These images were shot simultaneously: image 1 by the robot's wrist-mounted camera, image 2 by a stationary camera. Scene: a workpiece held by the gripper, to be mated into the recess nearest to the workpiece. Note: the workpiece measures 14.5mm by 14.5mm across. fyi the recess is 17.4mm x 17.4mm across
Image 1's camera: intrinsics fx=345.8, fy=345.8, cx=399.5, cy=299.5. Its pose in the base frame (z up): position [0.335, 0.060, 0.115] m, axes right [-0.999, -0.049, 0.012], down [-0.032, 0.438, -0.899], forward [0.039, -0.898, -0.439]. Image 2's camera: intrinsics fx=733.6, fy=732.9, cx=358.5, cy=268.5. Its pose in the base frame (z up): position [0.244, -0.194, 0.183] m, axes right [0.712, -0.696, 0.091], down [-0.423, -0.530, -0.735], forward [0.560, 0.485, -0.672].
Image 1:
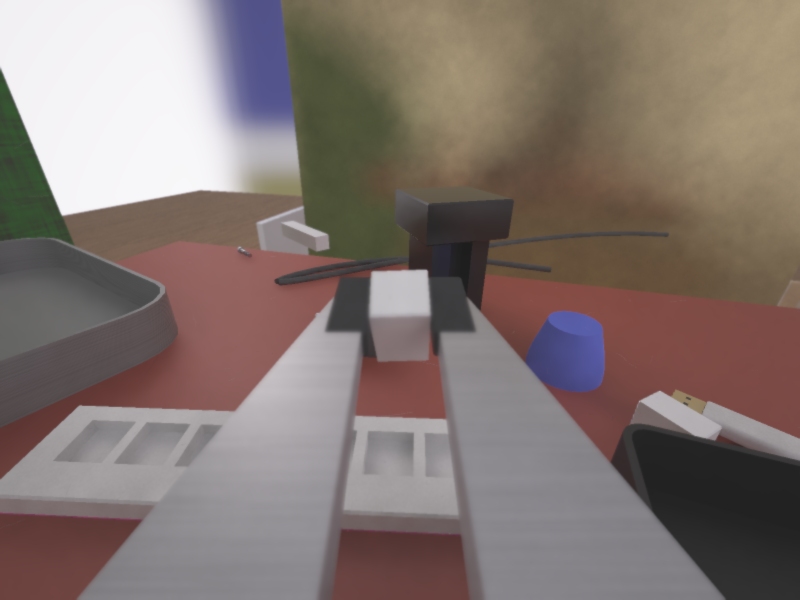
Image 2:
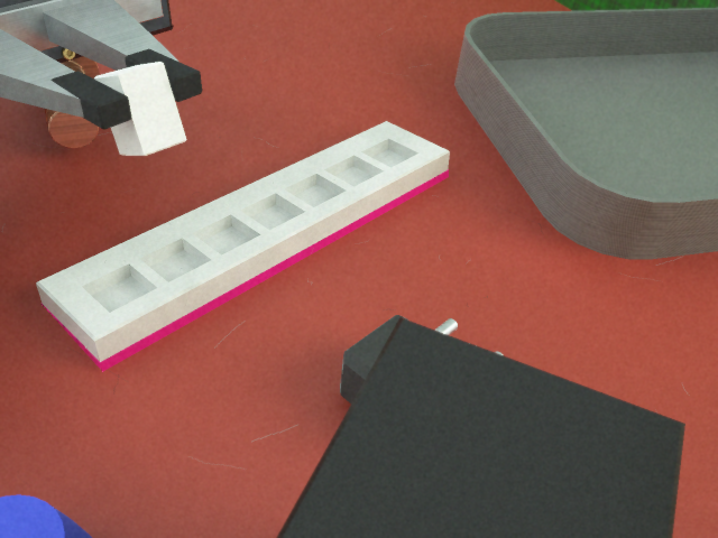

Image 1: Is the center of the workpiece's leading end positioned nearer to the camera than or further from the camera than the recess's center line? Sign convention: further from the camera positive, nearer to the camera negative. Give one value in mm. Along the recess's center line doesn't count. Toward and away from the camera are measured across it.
5.0
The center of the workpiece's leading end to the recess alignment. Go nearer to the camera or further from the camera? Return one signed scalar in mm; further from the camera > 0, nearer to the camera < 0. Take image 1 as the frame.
-5.0
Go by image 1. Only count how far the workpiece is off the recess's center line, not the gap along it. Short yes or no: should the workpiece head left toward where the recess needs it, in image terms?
Yes
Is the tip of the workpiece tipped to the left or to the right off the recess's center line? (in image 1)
Right
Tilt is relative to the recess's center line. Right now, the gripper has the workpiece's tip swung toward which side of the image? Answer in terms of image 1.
Right
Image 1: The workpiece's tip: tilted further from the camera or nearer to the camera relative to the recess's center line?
Further
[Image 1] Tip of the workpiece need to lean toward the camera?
Yes
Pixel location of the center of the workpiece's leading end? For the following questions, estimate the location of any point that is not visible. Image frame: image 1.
(402, 339)
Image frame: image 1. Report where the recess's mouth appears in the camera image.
(389, 452)
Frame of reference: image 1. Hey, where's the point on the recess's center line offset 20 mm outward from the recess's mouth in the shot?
(388, 413)
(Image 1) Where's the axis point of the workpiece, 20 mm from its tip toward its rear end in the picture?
(399, 299)
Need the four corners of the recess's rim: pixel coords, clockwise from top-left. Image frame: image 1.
(368, 430), (413, 432), (413, 476), (361, 474)
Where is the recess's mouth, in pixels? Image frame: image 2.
(175, 259)
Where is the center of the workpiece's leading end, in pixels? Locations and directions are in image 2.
(153, 148)
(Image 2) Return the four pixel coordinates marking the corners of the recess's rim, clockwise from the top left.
(139, 258), (182, 237), (211, 260), (168, 282)
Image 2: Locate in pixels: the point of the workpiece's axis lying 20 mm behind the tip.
(131, 80)
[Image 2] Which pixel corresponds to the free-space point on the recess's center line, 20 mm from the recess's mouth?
(167, 210)
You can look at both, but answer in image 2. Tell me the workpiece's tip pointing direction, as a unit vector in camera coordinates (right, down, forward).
[0.21, 0.91, 0.36]
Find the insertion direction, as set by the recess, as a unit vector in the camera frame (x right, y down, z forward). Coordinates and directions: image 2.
[-0.03, 0.78, 0.63]
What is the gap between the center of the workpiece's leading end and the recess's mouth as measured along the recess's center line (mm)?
46.6 mm
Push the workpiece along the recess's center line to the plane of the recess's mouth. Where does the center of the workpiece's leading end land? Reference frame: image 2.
(174, 271)
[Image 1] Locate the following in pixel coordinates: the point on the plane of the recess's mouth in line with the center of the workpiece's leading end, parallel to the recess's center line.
(401, 440)
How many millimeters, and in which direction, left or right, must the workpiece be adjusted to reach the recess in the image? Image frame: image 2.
1.1 mm, right
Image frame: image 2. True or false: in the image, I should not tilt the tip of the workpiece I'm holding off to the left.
False
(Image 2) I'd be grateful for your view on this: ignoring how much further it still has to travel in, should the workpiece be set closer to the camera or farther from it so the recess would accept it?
farther
